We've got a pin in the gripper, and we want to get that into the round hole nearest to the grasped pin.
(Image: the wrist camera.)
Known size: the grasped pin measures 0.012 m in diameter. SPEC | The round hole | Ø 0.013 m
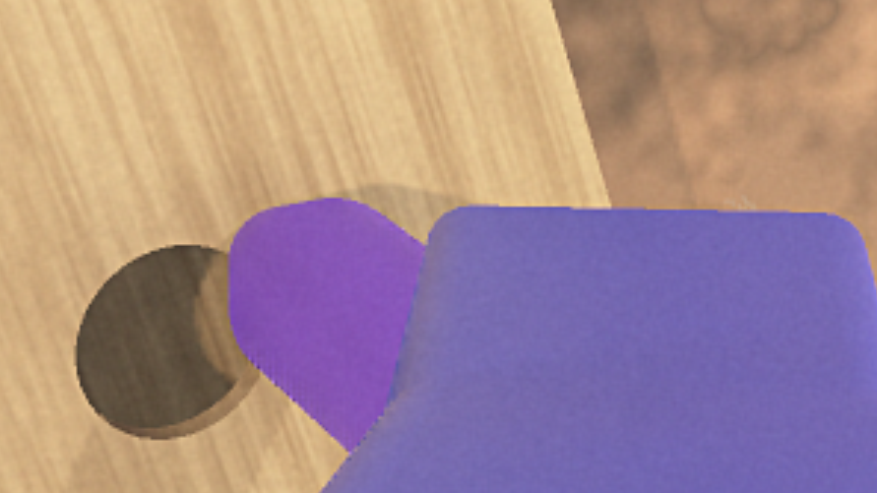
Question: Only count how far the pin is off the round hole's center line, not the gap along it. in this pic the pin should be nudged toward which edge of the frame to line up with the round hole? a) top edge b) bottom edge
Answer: b
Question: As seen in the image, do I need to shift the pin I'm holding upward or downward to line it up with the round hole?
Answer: downward
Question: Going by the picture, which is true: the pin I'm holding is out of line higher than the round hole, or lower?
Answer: higher
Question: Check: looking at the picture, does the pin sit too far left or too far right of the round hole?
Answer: Too far right
